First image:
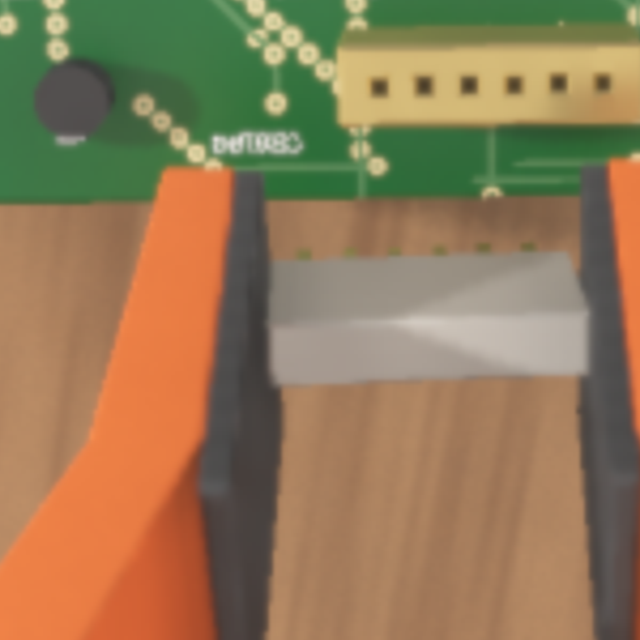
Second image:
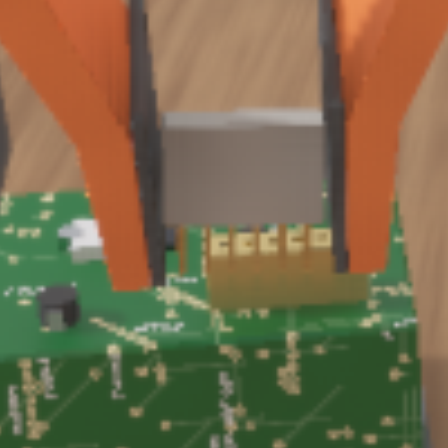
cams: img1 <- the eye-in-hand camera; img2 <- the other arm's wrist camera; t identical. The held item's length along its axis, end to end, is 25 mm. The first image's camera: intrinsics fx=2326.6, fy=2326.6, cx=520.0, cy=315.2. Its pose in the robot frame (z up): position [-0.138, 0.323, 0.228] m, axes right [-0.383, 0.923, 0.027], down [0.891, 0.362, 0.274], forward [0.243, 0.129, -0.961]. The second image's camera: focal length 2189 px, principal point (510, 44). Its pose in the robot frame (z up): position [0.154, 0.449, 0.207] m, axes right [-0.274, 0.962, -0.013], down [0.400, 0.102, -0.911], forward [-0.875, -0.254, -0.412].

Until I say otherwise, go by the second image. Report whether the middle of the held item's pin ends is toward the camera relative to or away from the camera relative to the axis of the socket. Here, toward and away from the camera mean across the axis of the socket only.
toward

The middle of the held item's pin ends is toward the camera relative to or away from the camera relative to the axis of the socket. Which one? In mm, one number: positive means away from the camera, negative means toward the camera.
-12.6

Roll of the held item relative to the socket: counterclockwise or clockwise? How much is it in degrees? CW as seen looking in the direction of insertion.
0°

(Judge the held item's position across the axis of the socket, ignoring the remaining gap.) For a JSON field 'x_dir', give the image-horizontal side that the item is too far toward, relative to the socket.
left

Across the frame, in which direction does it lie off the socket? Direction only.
left

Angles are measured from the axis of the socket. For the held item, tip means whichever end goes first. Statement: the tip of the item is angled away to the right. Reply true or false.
false
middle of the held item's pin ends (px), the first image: (416, 252)
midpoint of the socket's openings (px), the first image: (491, 85)
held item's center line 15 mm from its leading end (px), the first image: (424, 309)
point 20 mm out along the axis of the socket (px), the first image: (495, 136)
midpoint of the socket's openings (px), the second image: (286, 239)
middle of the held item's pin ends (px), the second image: (244, 270)
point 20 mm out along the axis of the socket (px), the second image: (278, 118)
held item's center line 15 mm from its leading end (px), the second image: (243, 178)
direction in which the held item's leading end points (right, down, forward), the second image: [-0.04, 0.90, 0.43]
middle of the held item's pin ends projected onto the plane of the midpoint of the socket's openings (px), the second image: (245, 286)
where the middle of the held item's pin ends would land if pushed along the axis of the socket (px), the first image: (417, 244)

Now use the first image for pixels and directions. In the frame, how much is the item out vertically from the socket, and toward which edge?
12.8 mm, toward the bottom edge

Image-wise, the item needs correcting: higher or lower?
Higher
